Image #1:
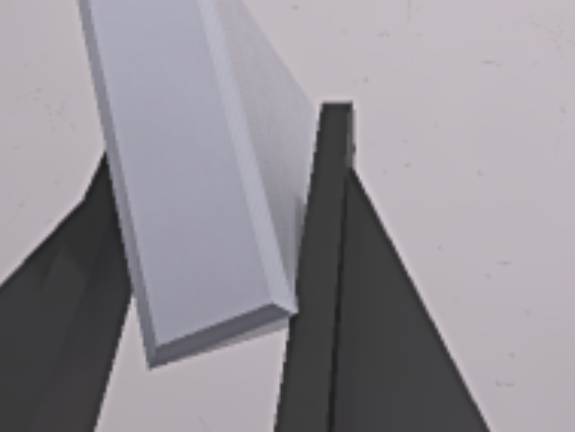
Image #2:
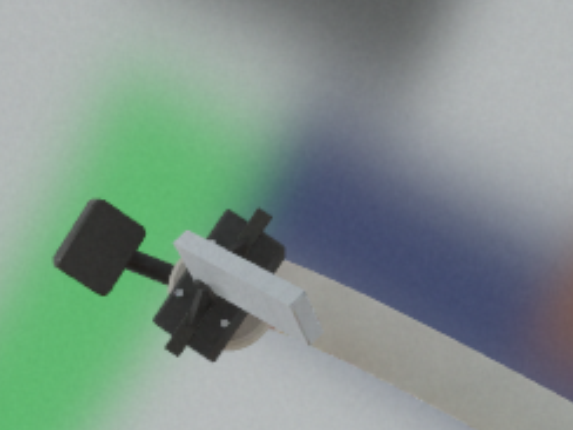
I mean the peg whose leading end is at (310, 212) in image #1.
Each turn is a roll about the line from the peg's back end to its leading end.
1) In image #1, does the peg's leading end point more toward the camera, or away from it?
away

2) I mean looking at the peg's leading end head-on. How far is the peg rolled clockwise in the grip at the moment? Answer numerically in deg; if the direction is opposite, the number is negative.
18

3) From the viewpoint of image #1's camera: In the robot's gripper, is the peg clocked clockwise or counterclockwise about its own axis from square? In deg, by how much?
18 degrees counterclockwise

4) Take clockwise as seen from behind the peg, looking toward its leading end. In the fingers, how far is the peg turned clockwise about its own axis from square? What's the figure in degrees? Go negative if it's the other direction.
-18

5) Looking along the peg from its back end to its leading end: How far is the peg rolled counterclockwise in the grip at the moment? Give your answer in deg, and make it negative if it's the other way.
18
